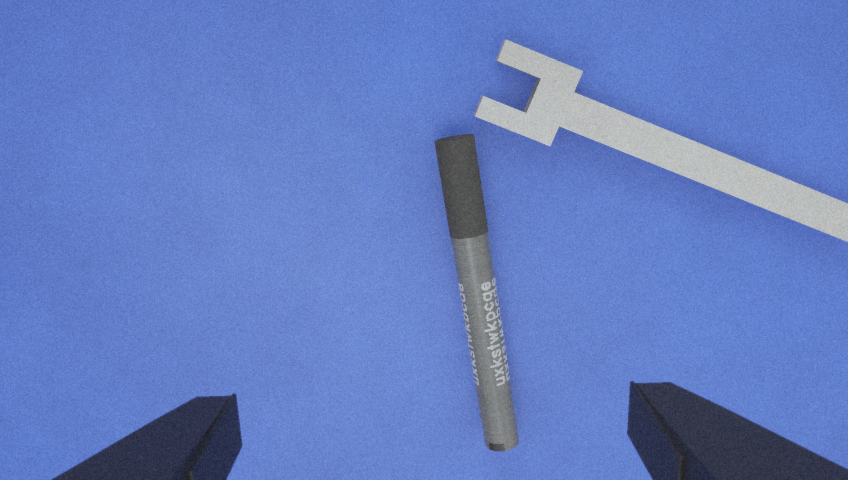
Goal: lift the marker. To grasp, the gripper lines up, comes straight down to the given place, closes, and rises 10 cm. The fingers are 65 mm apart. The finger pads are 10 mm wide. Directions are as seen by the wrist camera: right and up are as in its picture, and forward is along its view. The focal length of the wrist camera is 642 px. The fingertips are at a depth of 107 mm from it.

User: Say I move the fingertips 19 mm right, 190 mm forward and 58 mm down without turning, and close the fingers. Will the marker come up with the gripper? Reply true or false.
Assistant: true

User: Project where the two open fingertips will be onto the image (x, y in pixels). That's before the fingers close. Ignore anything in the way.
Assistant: [399, 429] and [539, 425]
